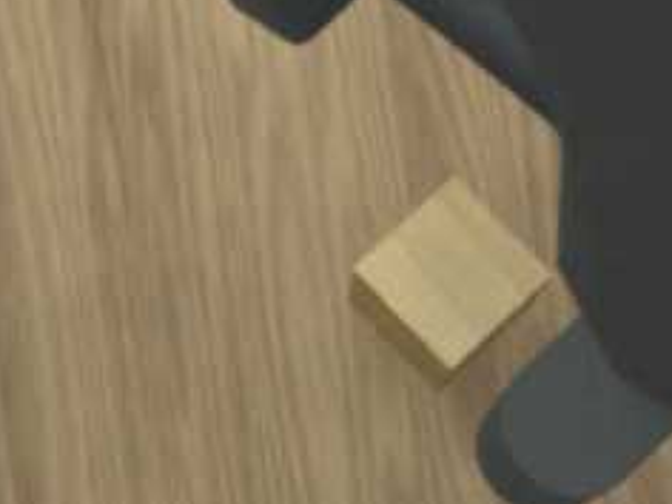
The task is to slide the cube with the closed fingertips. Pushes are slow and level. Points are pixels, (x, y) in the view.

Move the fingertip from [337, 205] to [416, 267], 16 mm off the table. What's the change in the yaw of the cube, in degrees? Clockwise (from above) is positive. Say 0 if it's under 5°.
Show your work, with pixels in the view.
In the view, it goes mostly right.
The center of mass is at [445, 287].
The push's line passes through the center of mass.
Pushing right, through the center of mass, slides it with almost no turn.
Answer: 0
